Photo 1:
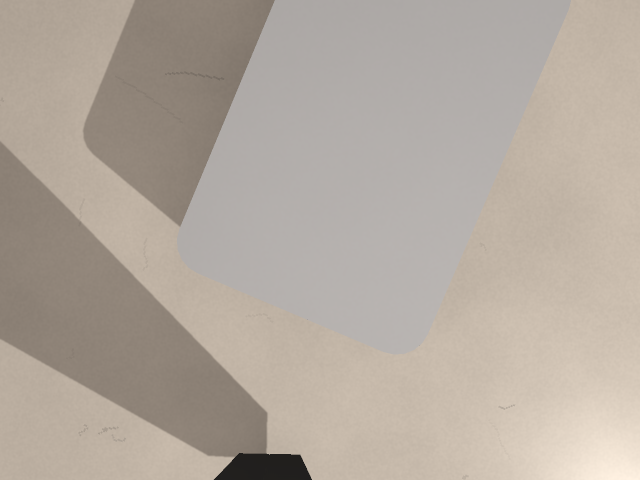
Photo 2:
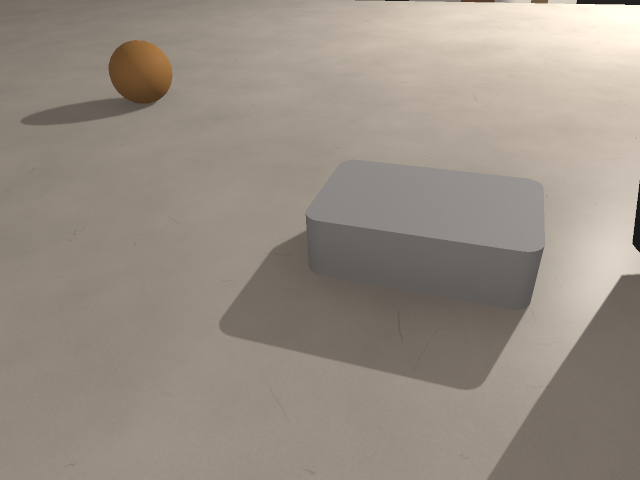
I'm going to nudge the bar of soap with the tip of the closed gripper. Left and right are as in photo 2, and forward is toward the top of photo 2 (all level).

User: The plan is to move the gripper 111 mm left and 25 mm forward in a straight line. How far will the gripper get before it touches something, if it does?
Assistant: About 31 mm
